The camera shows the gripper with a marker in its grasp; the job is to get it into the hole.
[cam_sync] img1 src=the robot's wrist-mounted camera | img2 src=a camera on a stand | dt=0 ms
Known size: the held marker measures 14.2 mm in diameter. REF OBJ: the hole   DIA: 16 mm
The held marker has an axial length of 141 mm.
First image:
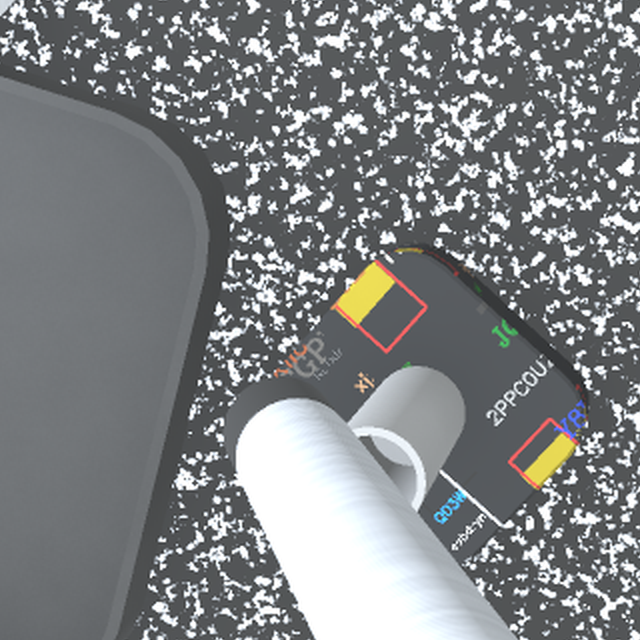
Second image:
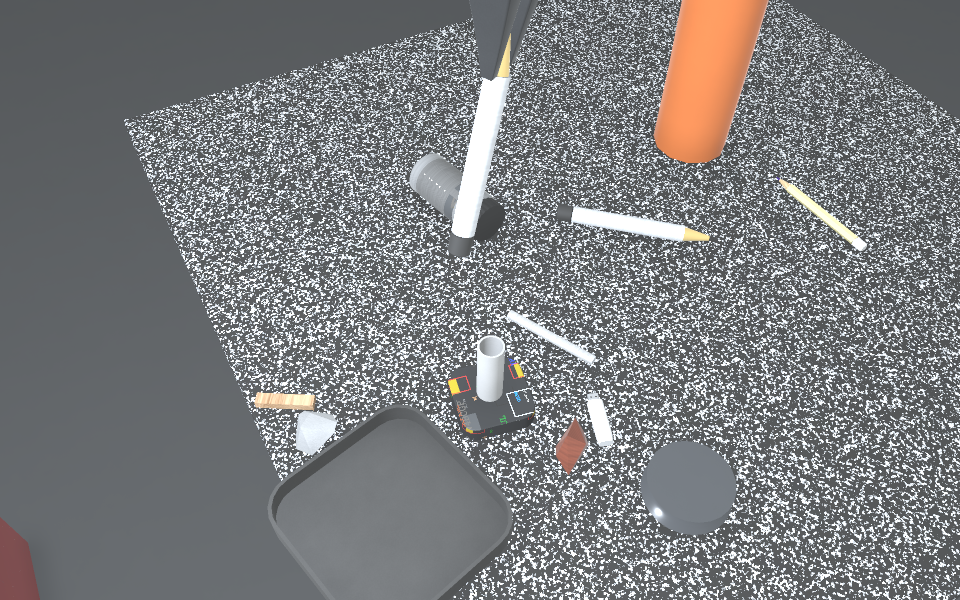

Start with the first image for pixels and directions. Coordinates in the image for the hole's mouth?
(371,480)
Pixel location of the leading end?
(279,430)
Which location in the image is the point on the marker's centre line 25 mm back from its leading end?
(311,481)
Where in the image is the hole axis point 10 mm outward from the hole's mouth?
(360,496)
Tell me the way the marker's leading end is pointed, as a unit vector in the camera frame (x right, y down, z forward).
[-0.28, -0.27, 0.92]
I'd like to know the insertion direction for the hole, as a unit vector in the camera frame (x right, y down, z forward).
[0.08, -0.28, 0.96]
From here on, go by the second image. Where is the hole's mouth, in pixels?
(491,346)
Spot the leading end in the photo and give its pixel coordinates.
(458,252)
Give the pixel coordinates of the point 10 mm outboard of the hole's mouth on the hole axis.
(491,337)
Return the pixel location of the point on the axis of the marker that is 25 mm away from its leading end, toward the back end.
(466,215)
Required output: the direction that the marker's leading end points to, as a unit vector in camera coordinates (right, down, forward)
[-0.21, 0.82, 0.53]
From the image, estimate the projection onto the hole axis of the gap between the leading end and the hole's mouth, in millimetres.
75.8
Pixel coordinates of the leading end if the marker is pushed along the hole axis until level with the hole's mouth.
(459,327)
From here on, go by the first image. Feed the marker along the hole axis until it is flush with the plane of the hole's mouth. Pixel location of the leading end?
(382,327)
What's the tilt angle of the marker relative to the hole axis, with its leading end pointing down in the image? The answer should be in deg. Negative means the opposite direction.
-1
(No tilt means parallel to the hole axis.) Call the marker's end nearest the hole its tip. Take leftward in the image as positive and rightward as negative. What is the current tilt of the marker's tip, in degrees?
21°
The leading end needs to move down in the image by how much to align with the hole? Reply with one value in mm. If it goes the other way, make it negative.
26.5
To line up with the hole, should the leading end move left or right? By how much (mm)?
2.7 mm left
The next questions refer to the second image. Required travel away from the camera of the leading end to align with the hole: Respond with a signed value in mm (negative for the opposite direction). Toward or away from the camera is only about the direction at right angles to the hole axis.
-15.9
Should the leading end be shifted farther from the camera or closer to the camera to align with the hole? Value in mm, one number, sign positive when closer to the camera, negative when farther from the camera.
15.9
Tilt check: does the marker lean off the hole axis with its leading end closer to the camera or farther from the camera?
Closer
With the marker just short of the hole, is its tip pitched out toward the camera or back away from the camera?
Out toward the camera
